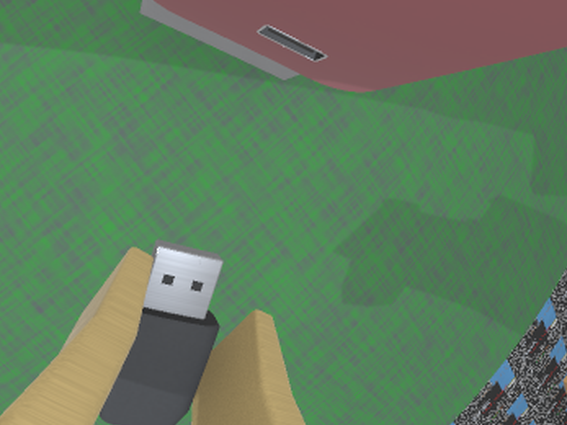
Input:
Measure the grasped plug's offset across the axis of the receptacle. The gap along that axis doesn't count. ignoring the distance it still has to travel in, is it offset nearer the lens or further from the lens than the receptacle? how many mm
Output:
further from the lens, 2.5 mm
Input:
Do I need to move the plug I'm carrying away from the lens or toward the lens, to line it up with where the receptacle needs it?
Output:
I need to move it toward the lens.
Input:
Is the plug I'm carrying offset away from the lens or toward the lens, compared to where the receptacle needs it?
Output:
It's offset away from the lens.
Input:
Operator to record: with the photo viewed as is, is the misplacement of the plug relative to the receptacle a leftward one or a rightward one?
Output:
Leftward
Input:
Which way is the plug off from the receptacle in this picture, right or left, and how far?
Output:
Left, 3.3 mm
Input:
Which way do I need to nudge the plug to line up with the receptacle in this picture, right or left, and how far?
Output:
Right, 3.3 mm
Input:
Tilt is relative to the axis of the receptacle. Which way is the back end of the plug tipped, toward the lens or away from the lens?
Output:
Away from the lens
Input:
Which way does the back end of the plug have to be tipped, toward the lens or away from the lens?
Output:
Toward the lens
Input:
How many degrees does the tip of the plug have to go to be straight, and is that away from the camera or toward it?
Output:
3.9°, away from the camera
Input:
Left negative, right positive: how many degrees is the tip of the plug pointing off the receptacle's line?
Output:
-6.0°
